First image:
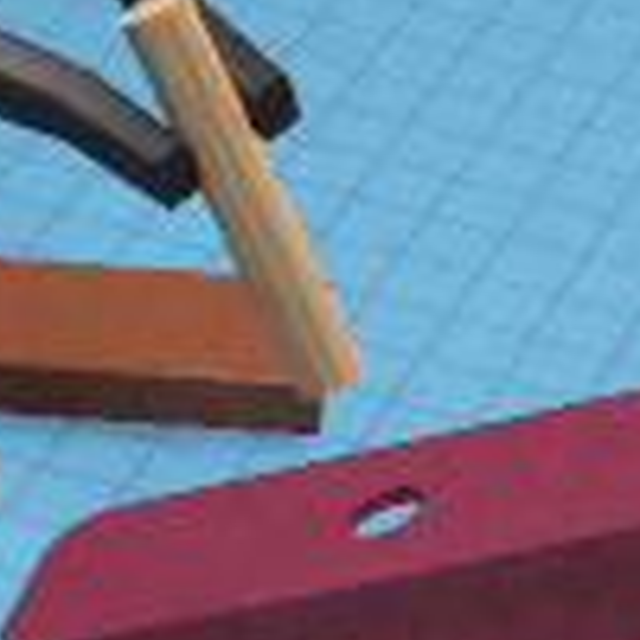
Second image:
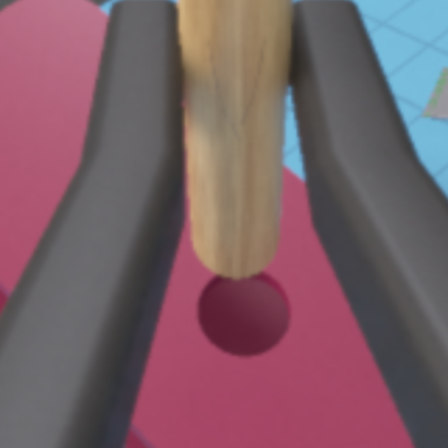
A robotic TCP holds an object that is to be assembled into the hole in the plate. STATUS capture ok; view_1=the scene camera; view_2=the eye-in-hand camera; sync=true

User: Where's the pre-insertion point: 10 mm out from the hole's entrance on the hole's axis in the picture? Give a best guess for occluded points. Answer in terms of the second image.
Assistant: [244, 274]

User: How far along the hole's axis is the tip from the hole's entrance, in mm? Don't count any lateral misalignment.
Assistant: 22.2 mm

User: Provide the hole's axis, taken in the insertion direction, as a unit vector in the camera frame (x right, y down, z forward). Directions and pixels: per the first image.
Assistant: [0.41, 0.77, 0.48]

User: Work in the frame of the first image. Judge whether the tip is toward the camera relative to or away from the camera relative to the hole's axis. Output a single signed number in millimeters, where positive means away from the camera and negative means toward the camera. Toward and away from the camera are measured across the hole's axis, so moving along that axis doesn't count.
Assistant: +1.5

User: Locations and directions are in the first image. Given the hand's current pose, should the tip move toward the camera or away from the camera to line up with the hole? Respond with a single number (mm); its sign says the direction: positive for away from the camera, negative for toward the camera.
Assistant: -1.5

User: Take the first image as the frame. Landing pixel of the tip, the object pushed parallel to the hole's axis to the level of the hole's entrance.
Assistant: [385, 505]

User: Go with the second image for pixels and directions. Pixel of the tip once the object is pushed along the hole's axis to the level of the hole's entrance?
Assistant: [235, 319]

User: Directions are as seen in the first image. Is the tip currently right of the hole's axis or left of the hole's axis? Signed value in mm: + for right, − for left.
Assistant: +0.7

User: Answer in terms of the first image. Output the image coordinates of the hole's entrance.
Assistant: [382, 511]

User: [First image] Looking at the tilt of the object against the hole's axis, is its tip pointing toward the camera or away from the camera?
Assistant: toward

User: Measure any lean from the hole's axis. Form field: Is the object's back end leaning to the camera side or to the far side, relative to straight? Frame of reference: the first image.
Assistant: The back end leans 5° to the far side.

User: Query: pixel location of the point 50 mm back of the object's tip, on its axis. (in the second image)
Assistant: [235, 12]

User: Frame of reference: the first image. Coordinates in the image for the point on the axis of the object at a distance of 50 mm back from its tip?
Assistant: [186, 77]

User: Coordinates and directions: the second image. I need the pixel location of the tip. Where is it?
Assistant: [235, 235]

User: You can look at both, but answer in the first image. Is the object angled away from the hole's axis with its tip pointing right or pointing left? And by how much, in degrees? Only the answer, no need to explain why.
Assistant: right, 1°

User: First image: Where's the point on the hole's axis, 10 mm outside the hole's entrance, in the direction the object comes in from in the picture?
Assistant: [358, 455]

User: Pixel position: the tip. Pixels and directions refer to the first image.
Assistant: [330, 380]

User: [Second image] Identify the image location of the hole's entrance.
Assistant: [243, 310]
